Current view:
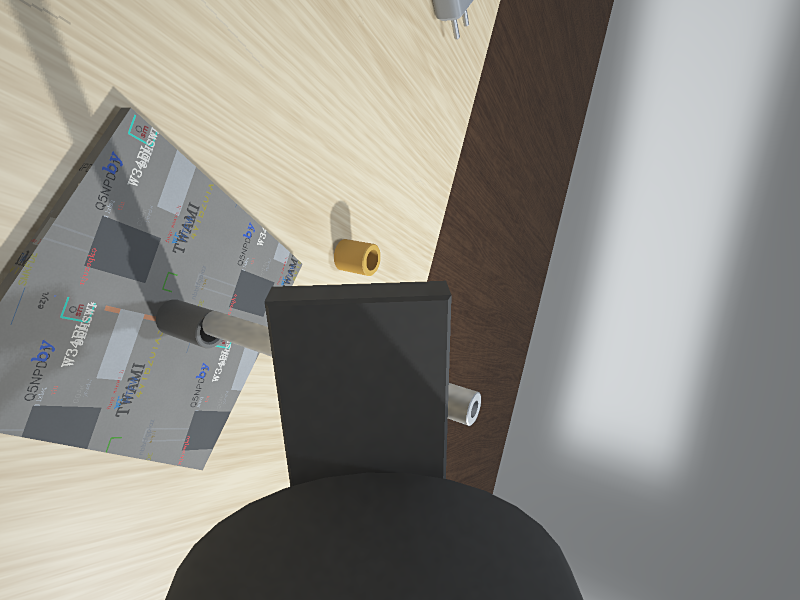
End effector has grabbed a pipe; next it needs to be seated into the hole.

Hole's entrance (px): (212, 330)
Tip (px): (213, 322)
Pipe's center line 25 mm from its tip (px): (257, 337)
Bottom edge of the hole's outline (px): (207, 342)
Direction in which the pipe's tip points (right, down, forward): [-0.85, -0.20, 0.49]
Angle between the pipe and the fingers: 55°
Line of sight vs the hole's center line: 43°
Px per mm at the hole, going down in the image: 2.5
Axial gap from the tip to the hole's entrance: 2.4 mm
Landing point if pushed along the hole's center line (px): (208, 321)
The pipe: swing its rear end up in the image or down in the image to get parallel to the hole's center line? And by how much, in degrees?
0°
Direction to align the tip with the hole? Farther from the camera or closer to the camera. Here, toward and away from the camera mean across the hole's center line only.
Farther
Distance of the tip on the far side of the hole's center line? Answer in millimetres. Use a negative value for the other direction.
-3.2
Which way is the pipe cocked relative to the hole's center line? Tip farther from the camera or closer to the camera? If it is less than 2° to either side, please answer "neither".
neither
